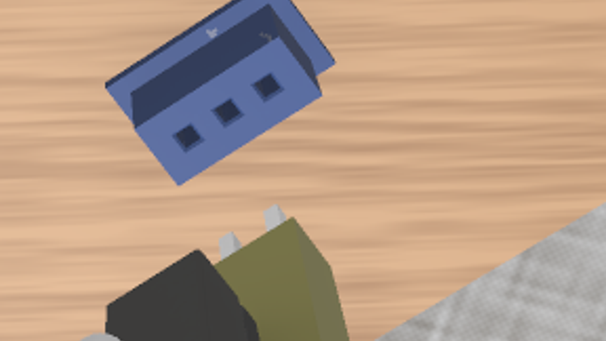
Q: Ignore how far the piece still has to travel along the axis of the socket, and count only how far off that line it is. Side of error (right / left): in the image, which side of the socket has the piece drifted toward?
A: Left

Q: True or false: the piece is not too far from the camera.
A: False

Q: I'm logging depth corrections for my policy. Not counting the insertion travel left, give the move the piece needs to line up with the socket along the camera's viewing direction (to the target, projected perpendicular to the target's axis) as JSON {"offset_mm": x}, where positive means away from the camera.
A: {"offset_mm": -3.0}

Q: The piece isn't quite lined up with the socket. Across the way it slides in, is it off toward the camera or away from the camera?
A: away
